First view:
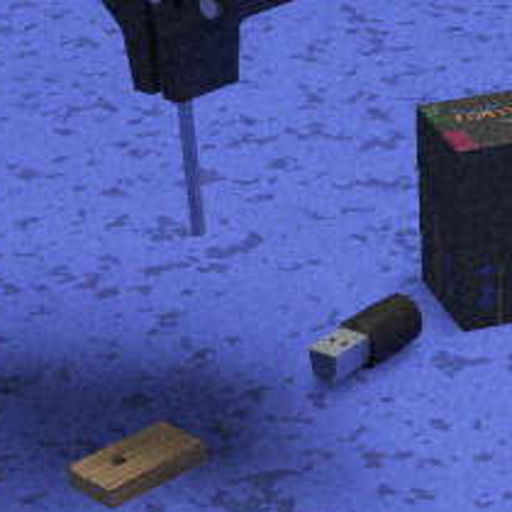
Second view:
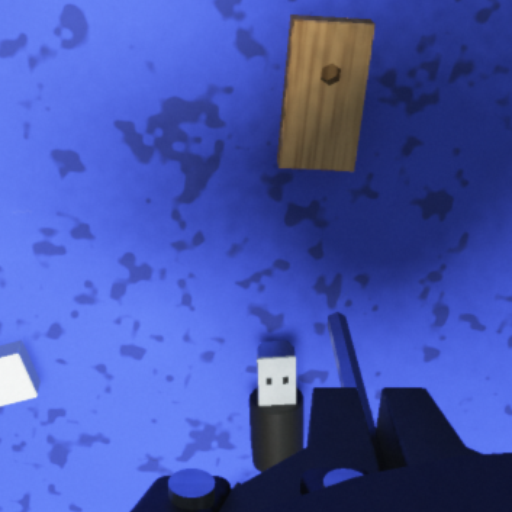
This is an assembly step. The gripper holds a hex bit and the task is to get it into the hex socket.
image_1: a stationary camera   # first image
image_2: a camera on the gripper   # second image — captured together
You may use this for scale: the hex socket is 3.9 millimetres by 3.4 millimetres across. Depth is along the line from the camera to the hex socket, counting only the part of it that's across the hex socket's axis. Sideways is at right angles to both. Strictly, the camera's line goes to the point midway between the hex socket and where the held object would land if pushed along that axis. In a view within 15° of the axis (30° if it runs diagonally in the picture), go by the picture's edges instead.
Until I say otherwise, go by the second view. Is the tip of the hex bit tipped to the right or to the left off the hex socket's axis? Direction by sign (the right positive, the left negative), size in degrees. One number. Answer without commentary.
1
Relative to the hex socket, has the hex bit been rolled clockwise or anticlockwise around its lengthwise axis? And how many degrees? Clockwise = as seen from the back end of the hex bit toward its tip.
2° anticlockwise
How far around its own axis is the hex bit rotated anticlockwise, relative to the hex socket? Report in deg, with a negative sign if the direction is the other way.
2
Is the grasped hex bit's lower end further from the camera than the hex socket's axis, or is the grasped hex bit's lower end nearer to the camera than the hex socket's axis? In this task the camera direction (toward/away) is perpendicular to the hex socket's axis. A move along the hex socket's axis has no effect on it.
further
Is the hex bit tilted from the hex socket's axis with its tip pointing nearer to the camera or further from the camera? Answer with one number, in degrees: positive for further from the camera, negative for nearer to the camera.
2
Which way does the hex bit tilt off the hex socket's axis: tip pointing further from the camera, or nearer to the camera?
further
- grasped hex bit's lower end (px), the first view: [198, 234]
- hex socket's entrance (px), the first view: [118, 460]
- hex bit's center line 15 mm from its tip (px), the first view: [191, 167]
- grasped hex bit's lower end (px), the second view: [336, 320]
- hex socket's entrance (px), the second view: [330, 74]
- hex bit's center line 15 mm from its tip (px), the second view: [347, 366]
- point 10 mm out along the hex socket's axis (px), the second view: [338, 88]
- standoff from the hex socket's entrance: 43.0 mm
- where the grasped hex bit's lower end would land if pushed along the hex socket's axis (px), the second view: [307, 217]
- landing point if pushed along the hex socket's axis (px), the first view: [217, 414]
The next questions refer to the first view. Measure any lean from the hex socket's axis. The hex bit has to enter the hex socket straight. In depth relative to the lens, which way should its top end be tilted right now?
Away from the lens
